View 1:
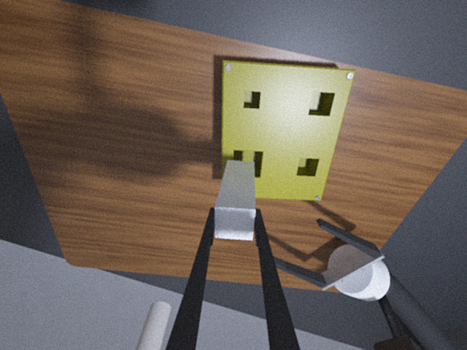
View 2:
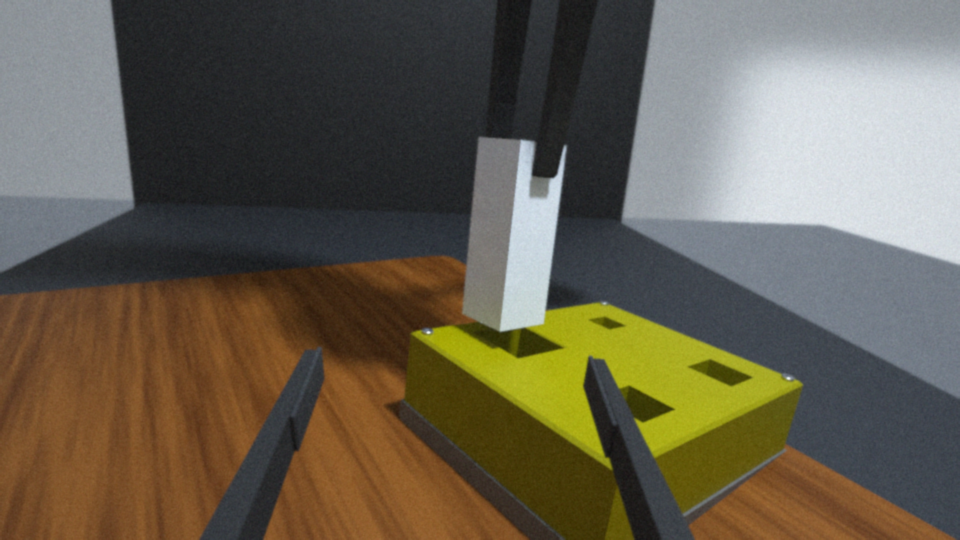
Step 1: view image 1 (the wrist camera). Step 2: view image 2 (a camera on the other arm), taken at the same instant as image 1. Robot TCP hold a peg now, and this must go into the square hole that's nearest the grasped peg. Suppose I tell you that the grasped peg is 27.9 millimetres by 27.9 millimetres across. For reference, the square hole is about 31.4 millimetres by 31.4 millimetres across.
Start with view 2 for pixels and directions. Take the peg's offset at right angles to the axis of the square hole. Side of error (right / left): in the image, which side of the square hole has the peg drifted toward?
Left
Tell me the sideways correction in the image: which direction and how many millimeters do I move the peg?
Right, 9.8 mm
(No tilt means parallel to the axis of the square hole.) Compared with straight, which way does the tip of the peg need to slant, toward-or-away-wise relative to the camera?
Away from the camera
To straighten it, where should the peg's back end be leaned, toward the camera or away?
It should be leaned toward the camera.
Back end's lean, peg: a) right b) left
b
